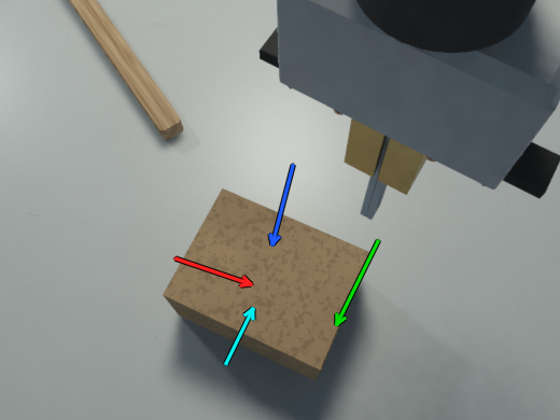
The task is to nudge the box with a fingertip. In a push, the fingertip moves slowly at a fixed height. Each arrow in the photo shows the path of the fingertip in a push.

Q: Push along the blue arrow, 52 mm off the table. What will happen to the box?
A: It slides along with almost no turn.
